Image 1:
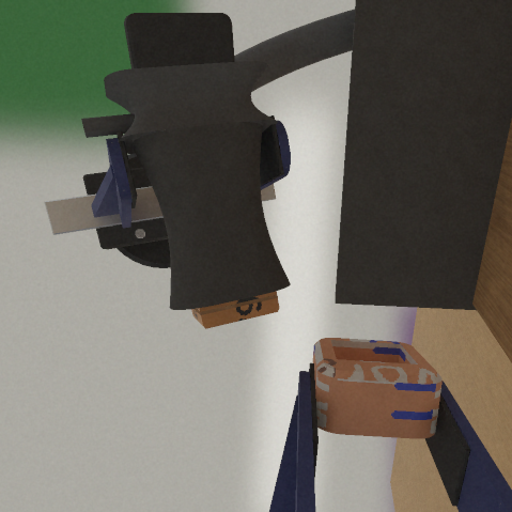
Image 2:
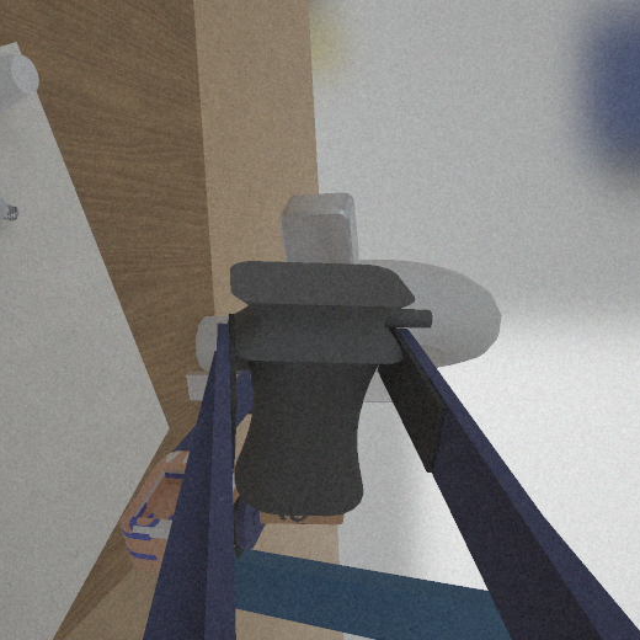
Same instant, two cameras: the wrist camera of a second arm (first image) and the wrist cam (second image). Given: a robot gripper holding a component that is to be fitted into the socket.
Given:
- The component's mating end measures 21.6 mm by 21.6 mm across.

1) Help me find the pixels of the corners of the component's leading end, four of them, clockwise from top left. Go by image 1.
(195, 318), (259, 304), (277, 311), (205, 329)
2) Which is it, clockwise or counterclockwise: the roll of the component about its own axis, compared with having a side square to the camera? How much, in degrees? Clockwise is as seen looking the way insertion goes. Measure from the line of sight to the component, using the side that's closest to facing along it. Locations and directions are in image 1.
counterclockwise, 10°
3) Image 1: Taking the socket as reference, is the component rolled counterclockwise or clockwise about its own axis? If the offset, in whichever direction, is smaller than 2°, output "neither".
counterclockwise
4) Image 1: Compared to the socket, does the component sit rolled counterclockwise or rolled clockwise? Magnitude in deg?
counterclockwise, 19°
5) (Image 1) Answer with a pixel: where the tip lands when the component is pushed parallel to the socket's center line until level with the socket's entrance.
(233, 338)
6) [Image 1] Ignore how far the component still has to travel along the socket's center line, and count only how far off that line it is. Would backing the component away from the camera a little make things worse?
Yes
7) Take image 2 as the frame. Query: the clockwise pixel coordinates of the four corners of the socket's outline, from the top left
(163, 469), (222, 473), (197, 522), (132, 516)
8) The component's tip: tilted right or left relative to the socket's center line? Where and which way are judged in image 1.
right
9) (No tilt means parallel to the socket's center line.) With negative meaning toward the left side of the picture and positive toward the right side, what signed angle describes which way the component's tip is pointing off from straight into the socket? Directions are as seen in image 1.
+14°
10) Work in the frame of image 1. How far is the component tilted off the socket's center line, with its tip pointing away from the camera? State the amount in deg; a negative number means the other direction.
1
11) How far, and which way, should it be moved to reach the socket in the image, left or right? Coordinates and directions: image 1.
40 mm right
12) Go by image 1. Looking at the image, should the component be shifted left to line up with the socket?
No
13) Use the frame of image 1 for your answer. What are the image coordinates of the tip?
(234, 315)
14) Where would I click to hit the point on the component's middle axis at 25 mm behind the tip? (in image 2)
(303, 420)
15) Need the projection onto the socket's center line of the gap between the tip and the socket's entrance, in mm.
7 mm
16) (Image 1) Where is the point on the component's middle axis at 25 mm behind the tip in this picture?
(217, 230)
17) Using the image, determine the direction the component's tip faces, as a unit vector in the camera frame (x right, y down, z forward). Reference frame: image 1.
[0.17, 0.96, 0.20]
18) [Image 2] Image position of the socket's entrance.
(179, 494)
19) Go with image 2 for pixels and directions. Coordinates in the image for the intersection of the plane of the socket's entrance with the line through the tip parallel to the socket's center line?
(300, 515)
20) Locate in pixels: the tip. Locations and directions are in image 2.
(296, 494)
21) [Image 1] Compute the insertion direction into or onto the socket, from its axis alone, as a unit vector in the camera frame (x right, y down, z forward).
[-0.07, 0.98, 0.20]
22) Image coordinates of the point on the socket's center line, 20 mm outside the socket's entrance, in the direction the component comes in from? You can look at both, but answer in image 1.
(377, 282)
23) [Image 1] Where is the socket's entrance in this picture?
(371, 351)
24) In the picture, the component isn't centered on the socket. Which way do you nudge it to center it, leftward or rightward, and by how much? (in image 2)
Leftward, 34 mm
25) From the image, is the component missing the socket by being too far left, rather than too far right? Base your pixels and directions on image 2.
No
